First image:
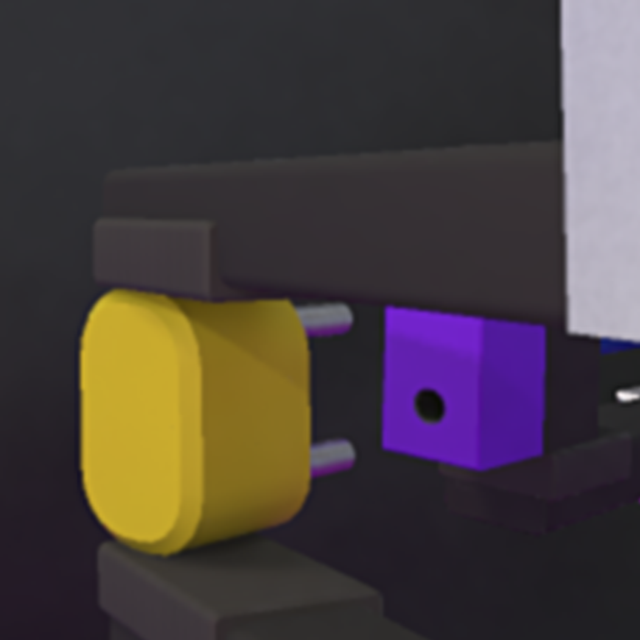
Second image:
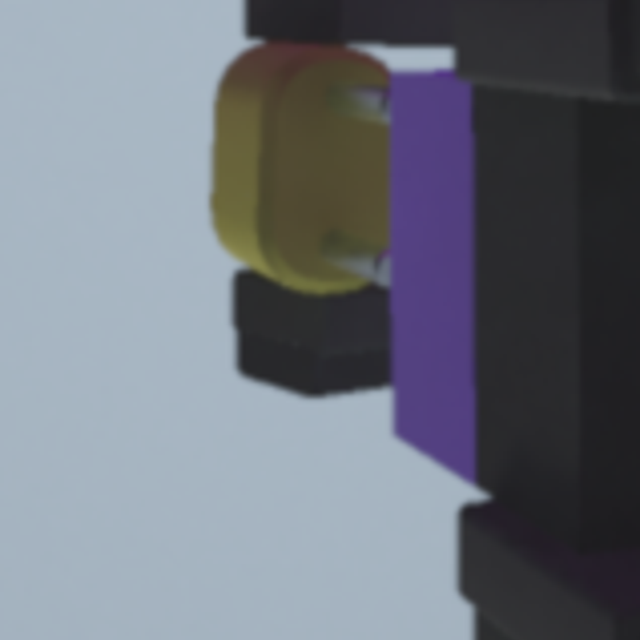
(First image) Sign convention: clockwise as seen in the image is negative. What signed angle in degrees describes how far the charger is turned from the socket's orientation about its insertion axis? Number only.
3
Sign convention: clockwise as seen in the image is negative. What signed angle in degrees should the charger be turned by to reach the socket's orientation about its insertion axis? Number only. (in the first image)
-3
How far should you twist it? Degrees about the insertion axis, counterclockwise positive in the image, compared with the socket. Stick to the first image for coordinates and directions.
-3
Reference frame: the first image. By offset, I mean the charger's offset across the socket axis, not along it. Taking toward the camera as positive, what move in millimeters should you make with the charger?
-3.5 mm
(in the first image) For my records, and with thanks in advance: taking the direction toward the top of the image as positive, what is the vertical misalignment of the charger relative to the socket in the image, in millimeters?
-3.7 mm
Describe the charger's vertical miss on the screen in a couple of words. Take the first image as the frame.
Too far down
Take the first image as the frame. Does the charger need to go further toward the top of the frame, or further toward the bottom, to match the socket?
Further toward the top
